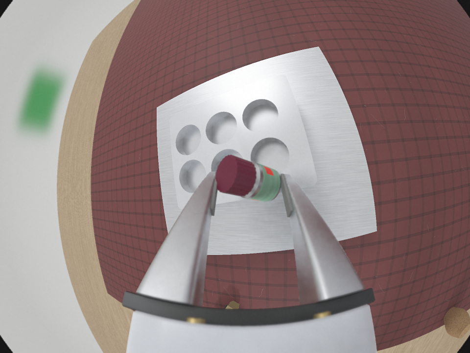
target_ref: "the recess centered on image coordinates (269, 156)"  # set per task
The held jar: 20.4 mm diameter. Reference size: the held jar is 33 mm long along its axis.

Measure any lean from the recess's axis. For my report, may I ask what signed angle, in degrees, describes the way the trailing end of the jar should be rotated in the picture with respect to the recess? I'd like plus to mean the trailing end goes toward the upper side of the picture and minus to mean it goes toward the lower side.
-10.3°
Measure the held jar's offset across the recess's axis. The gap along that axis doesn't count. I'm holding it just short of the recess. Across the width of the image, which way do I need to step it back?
To the left.
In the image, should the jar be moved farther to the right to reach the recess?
No
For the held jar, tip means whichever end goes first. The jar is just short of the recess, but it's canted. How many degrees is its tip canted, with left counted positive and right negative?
-31.8°
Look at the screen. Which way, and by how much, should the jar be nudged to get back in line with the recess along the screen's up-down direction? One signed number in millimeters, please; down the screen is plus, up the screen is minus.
-19 mm
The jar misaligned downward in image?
Yes
